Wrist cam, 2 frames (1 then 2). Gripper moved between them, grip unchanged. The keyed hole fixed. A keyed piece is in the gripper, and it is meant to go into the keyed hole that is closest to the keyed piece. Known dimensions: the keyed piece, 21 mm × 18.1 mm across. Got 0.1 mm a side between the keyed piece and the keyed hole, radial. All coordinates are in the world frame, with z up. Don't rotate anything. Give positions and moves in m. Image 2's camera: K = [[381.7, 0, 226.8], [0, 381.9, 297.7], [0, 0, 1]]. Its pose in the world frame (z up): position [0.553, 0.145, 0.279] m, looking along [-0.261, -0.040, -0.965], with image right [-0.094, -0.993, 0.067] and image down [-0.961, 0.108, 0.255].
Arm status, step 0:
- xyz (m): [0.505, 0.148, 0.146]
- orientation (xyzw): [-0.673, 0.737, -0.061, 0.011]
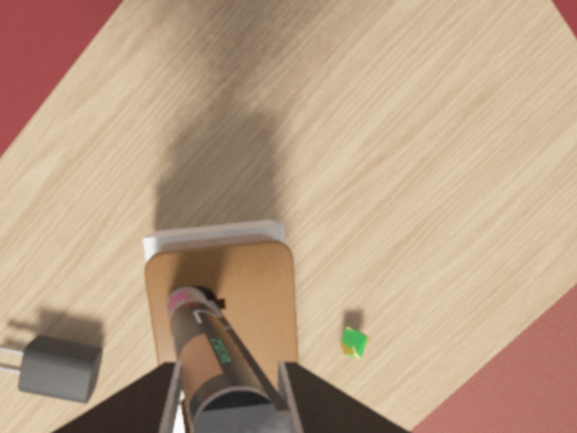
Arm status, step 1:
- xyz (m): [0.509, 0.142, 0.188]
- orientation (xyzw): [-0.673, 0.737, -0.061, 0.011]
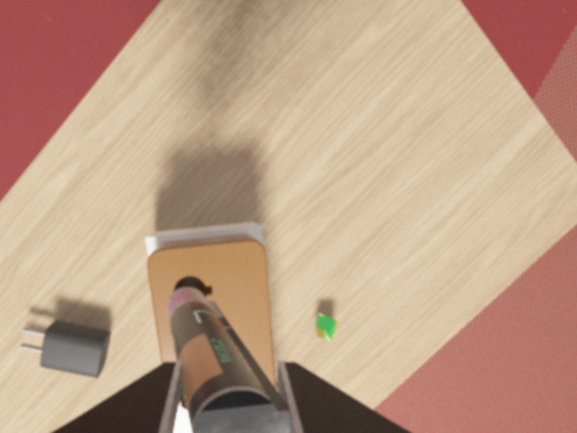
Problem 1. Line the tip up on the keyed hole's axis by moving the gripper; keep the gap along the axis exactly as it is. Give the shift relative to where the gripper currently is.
[-0.004, 0.000, 0.000]

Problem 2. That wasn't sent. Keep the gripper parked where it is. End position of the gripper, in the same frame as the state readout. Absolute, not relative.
[0.509, 0.142, 0.188]
